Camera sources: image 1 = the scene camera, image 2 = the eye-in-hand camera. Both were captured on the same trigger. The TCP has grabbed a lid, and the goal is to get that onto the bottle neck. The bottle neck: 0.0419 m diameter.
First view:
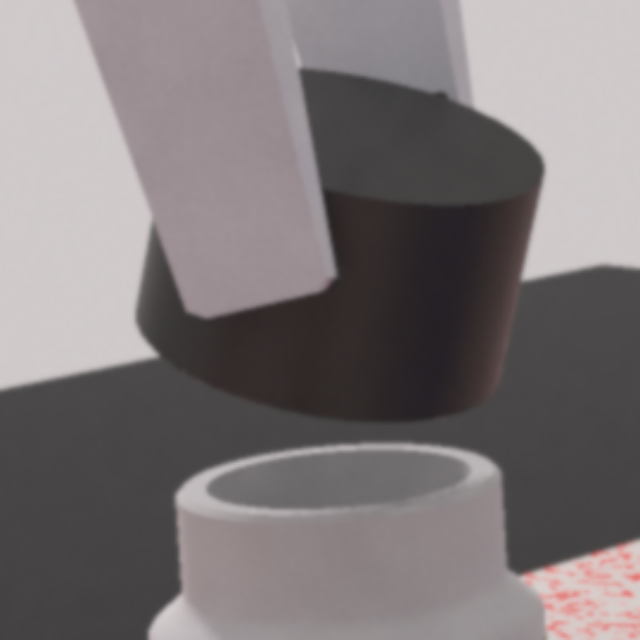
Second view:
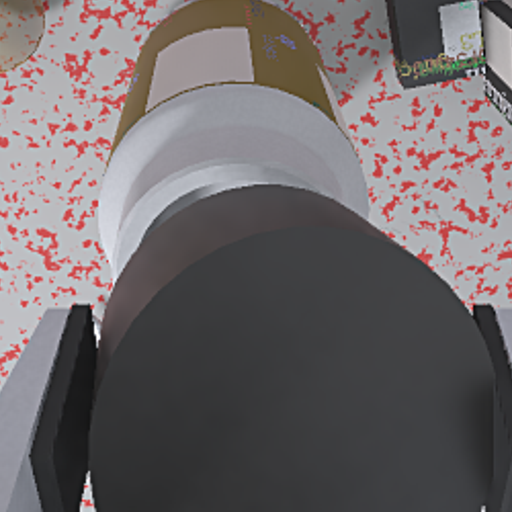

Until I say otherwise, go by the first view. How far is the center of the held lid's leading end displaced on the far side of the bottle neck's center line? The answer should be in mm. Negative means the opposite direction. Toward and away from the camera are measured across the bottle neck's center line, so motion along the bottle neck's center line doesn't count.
-2.8
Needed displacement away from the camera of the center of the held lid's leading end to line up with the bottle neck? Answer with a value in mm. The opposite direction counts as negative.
2.8
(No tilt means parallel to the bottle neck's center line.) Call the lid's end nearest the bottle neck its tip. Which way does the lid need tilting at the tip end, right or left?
Right
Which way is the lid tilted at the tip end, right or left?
Left
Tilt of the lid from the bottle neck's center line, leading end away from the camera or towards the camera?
Away
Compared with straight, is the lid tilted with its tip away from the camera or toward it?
It's tilted with its tip away from the camera.
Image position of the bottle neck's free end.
(339, 478)
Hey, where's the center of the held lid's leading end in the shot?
(318, 343)
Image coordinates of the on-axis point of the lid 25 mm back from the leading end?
(355, 162)
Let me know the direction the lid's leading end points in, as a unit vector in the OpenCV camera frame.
[-0.22, 0.93, 0.29]
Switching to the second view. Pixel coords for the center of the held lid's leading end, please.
(262, 345)
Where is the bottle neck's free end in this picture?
(237, 273)
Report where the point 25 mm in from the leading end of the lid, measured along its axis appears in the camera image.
(296, 421)
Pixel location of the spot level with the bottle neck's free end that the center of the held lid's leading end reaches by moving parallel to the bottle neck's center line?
(256, 274)
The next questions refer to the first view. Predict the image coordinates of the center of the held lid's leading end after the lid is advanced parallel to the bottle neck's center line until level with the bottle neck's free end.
(327, 483)
